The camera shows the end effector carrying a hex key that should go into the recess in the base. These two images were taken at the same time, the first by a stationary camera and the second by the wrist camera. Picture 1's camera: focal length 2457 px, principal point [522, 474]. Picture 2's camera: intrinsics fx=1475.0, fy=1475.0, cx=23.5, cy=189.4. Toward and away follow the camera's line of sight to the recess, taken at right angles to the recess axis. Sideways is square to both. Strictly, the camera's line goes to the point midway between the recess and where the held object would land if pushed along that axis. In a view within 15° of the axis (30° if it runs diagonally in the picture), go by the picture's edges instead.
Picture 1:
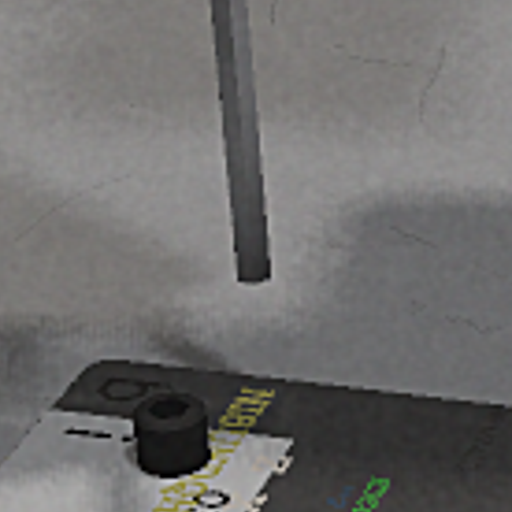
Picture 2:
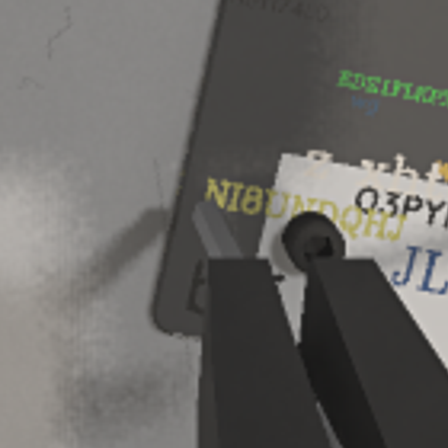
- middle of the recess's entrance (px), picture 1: [168, 408]
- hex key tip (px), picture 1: [254, 277]
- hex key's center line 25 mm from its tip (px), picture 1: [230, 24]
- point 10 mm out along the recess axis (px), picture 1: [157, 310]
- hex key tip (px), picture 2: [207, 213]
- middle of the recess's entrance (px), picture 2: [318, 249]
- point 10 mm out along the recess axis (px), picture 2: [335, 274]
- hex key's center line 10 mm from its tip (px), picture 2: [219, 236]
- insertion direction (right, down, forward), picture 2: [0.00, -0.23, 0.97]
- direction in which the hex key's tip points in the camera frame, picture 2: [0.00, -0.23, 0.97]
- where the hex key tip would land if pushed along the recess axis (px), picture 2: [201, 200]
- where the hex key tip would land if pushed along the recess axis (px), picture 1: [259, 335]
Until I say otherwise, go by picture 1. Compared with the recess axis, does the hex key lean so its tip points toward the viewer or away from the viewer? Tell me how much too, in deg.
0°
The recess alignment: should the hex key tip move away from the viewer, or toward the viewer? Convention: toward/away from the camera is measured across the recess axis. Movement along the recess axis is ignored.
toward
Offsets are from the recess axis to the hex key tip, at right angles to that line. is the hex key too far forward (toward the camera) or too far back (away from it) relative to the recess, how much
too far back, 12.1 mm
